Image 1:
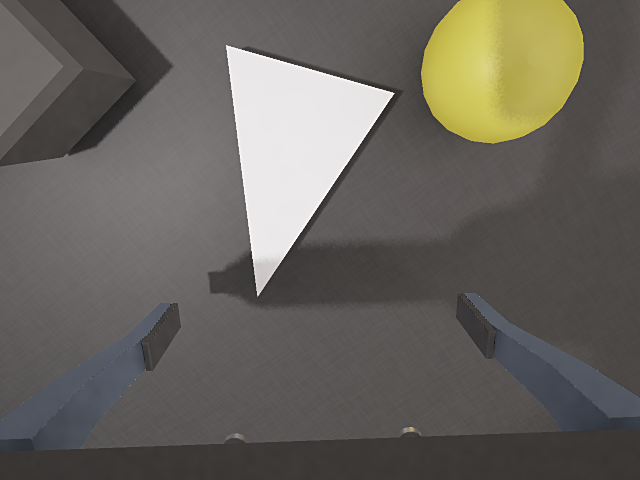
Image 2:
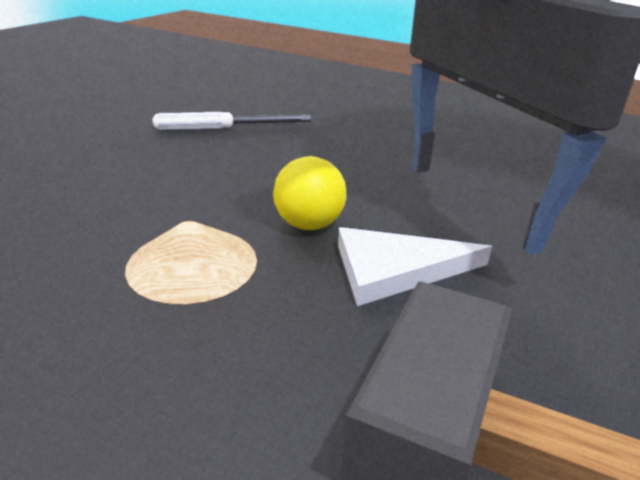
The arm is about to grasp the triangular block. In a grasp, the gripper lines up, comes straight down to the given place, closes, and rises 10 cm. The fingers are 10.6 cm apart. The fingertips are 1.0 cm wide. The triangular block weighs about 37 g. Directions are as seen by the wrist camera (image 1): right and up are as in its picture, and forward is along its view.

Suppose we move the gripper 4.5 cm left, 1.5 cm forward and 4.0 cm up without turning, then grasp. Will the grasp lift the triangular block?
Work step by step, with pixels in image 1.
Open fingertips: (85, 212) and (338, 204)
Their height above the table: 0.5 cm
Way in: clear.
The fingers overlap it by 1.0 cm from their tips.
Width at the pads: 2.7 cm
Once gripped, the pads press on it about 20° from head-on.
Weight: about 37 g
Center of mass: (292, 151), 2.3 cm horizontally from the middle of where it's gripped
The pads can hold that.
Answer: Yes.

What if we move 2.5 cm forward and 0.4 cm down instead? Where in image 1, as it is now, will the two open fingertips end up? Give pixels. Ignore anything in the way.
(199, 314) and (437, 306)

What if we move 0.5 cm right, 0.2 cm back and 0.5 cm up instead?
(190, 301) and (470, 292)

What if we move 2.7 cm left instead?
(108, 314) and (385, 305)

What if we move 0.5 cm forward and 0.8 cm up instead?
(183, 292) and (452, 283)

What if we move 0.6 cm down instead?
(179, 329) and (456, 320)

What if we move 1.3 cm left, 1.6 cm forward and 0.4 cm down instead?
(161, 316) and (412, 308)
